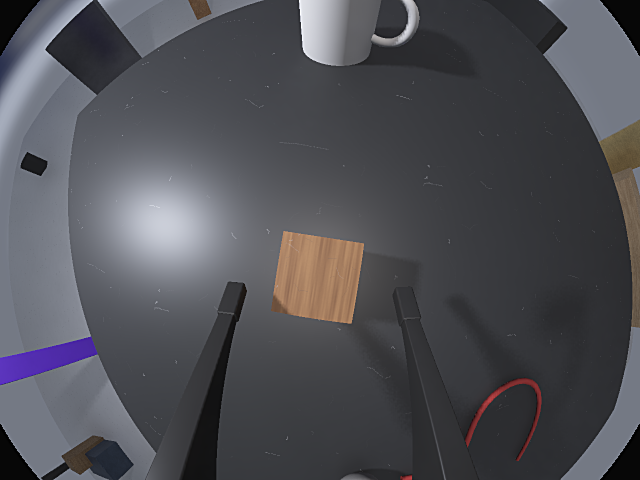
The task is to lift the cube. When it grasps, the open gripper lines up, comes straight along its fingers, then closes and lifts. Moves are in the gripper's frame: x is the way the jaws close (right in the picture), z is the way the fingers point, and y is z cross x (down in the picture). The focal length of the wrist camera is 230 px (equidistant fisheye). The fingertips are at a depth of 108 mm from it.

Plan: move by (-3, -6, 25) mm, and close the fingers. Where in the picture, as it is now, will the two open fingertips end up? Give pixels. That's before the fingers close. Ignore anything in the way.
(249, 245) and (381, 248)

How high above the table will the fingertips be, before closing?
36 mm

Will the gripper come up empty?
No.

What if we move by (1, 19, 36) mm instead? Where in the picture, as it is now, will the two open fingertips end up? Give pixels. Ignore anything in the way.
(267, 263) and (377, 266)

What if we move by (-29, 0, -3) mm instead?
(193, 287) and (335, 296)

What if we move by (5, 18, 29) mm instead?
(270, 270) and (385, 273)
